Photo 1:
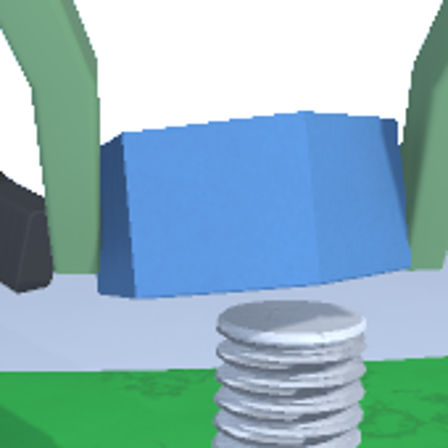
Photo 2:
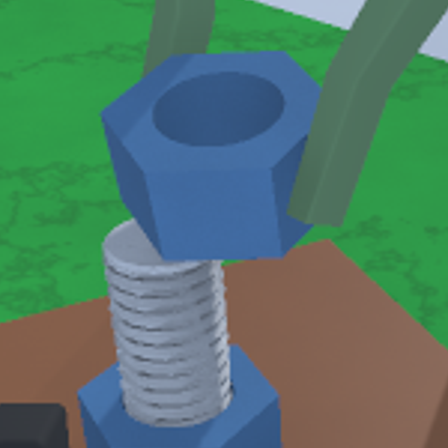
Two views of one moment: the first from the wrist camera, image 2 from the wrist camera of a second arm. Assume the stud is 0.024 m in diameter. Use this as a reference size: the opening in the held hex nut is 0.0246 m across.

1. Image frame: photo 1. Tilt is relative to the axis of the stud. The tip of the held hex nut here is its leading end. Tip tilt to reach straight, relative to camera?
9° away from the camera.
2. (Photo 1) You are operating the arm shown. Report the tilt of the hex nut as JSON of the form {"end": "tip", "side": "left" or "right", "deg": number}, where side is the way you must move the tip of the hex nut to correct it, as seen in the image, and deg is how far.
{"end": "tip", "side": "left", "deg": 6}
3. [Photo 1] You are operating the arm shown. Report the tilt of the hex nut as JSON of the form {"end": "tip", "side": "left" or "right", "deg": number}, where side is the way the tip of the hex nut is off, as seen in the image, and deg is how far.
{"end": "tip", "side": "right", "deg": 6}
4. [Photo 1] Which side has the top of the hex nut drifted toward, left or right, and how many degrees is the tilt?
Left, 6°
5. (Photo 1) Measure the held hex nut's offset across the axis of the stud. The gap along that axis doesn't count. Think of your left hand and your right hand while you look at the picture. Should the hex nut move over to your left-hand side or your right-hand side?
It should move over to the right-hand side.
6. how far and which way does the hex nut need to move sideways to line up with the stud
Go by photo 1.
6.1 mm right
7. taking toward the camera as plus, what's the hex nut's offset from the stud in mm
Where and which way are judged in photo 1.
+13.5 mm
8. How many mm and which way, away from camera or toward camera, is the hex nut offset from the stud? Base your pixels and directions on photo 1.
13.5 mm toward the camera.
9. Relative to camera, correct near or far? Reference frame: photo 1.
Far
